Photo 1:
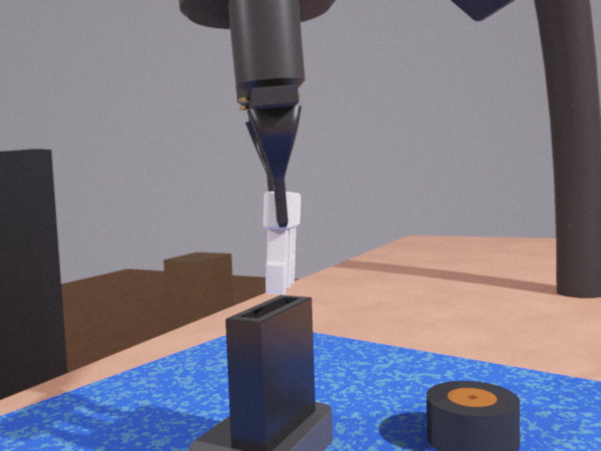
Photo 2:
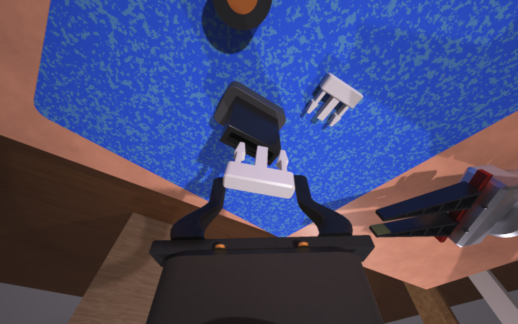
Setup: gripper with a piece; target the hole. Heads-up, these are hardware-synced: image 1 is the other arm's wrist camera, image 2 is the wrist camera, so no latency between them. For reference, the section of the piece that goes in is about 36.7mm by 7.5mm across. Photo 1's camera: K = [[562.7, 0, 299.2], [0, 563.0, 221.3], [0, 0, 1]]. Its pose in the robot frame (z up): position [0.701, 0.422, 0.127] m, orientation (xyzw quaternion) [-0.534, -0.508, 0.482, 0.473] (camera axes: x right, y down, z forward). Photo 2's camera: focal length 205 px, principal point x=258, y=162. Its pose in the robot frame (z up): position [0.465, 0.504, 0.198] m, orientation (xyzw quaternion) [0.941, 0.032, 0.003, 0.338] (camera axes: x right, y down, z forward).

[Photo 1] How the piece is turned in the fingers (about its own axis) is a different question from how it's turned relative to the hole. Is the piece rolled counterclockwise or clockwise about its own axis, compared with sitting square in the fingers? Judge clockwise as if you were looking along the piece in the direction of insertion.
clockwise

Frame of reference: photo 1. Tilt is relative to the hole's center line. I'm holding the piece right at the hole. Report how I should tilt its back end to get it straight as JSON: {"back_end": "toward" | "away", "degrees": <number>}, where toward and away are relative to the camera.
{"back_end": "toward", "degrees": 2.6}

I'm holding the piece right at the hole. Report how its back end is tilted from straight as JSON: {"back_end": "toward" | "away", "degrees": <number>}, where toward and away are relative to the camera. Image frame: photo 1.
{"back_end": "away", "degrees": 2.6}

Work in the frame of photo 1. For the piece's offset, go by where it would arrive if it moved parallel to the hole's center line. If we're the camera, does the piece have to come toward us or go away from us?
away from us

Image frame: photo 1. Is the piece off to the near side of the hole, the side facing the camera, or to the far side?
near

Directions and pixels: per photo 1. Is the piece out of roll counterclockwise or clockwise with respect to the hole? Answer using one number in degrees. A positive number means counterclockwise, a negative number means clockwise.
21.1
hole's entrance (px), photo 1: x=271, y=306
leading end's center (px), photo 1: x=280, y=287
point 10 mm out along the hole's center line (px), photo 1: x=270, y=283
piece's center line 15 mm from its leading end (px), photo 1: x=281, y=251
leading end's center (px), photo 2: x=261, y=150
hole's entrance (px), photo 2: x=250, y=147
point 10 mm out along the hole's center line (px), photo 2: x=250, y=155
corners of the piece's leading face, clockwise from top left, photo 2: x=239, y=141, x=285, y=150, x=282, y=159, x=238, y=150
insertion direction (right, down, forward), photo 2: [0.02, -0.64, 0.77]
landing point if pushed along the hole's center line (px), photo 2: x=261, y=142
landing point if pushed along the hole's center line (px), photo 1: x=281, y=311
